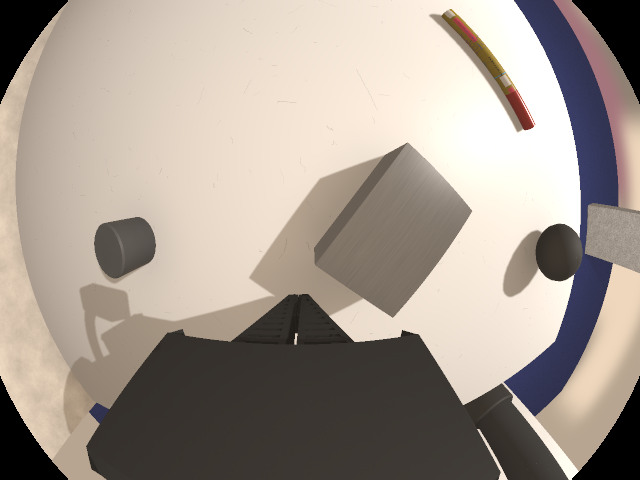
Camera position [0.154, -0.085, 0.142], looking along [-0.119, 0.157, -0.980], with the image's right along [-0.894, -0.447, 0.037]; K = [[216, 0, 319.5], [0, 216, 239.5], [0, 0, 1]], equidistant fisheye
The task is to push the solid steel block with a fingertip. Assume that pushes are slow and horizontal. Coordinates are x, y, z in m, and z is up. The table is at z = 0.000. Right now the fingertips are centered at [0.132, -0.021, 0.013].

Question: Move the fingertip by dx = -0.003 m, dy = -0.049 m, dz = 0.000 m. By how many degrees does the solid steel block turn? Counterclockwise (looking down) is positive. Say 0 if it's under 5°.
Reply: -17
